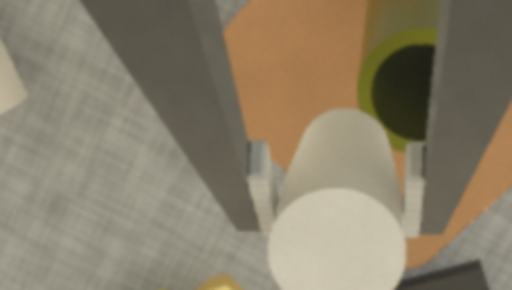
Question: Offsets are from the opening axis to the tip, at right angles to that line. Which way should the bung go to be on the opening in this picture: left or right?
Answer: right
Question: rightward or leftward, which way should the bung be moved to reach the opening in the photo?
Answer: rightward
